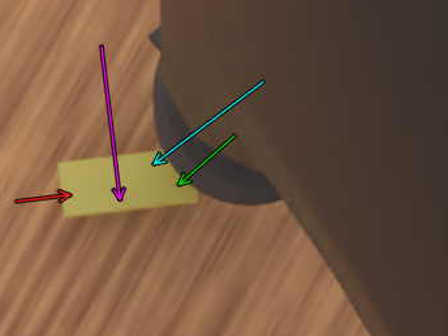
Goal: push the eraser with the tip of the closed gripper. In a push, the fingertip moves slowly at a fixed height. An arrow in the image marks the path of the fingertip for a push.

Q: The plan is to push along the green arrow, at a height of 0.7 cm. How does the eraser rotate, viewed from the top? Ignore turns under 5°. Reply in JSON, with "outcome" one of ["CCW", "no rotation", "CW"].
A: {"outcome": "CW"}
